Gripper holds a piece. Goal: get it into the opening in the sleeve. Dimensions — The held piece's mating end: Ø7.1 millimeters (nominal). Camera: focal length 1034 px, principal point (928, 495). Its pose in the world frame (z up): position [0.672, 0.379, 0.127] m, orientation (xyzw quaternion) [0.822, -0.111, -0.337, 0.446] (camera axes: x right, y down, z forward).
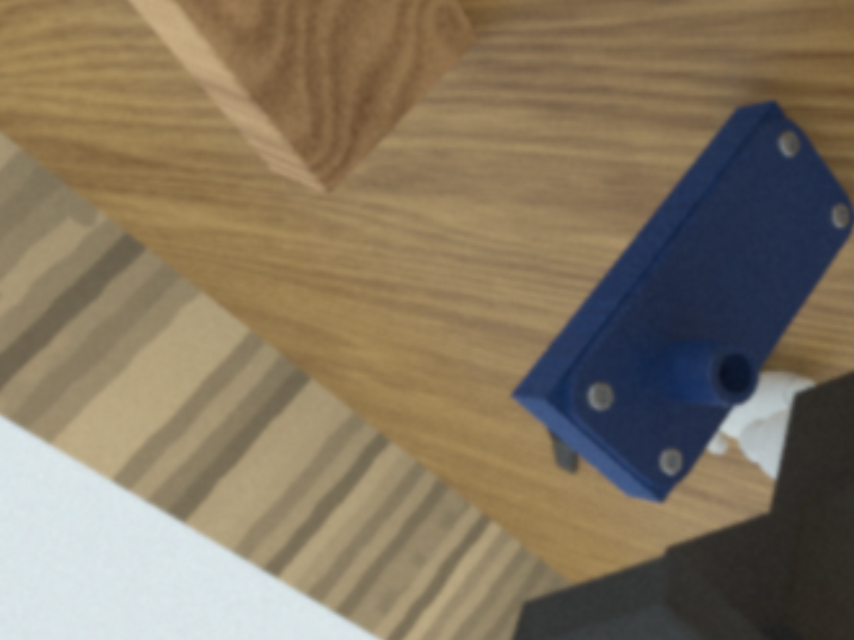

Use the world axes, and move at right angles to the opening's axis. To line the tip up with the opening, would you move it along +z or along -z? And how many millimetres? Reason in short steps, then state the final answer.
Move down in the image ≈ -10.8 mm, along [0.00, -0.57, 0.82]
Move farther from the camera ≈ 6.6 mm, along [0.00, -0.82, -0.57]
z: -10.8 × 0.82 + 6.6 × -0.57 = -12.6 mm
So: 12.6 mm -z
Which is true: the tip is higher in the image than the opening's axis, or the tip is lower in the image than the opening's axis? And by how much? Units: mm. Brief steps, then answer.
Tip at (749, 438), opening at (735, 374)
Gap along the axis ≈ 13.4 mm
Pushed straight in, it lands at (700, 432)
Its miss has a component of 61.7 px down in the image
Scale that way ≈ 5.69 px/mm
Offset = 61.7 / 5.69 = 10.8 mm
So: 10.8 mm lower
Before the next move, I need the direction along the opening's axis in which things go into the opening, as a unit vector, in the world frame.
[-1.00, 0.00, 0.00]
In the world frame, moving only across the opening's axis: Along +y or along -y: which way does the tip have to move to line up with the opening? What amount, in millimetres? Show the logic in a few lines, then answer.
Move down in the image ≈ -10.8 mm, along [0.00, -0.57, 0.82]
Move farther from the camera ≈ 6.6 mm, along [0.00, -0.82, -0.57]
y: -10.8 × -0.57 + 6.6 × -0.82 = 0.7 mm
So: 0.7 mm +y
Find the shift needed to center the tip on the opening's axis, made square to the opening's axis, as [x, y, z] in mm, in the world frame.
[0.0, 0.8, -12.6]
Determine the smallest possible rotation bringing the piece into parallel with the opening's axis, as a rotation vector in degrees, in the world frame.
[0, 0, 2]
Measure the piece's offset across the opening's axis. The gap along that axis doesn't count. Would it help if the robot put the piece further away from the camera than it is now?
Yes
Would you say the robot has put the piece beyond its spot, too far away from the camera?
No
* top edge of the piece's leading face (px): (750, 425)
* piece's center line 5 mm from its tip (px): (769, 442)
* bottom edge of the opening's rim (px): (733, 394)
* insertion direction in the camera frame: [-0.75, -0.12, 0.65]
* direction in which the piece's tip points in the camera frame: [-0.77, -0.14, 0.63]
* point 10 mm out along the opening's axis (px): (772, 376)
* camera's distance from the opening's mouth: 18.9 cm
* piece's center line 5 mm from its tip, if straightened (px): (768, 441)
